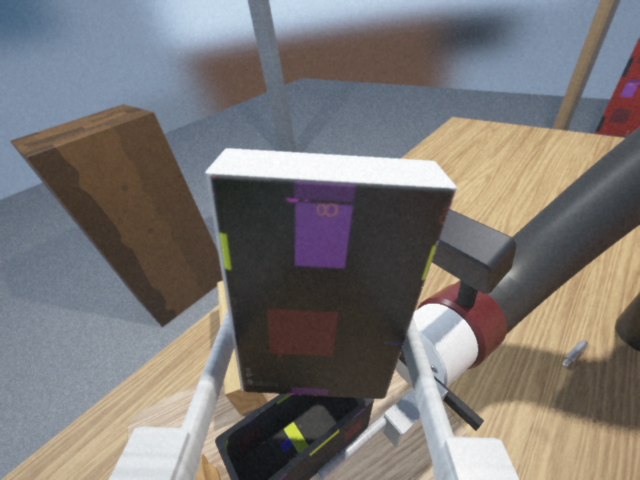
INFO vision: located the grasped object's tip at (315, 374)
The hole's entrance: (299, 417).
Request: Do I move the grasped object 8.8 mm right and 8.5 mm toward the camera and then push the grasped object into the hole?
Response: Not yet. That move goes the wrong way. Tilt the grasped object's tail end 3° left, pivoting on its tip. Twist it 38° counterclockwise, as seen from its tail end. Move the grasped object 8.8 mm left and 8.5 mm toward the camera. Then guide it straight in.
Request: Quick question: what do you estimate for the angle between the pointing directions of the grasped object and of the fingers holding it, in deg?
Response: 87°
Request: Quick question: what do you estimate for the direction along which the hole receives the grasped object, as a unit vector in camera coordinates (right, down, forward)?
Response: [-0.01, 0.81, 0.59]
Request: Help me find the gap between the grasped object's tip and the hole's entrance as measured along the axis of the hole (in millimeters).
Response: 26.5 mm
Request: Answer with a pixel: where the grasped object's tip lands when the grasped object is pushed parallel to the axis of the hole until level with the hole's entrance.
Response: (314, 400)
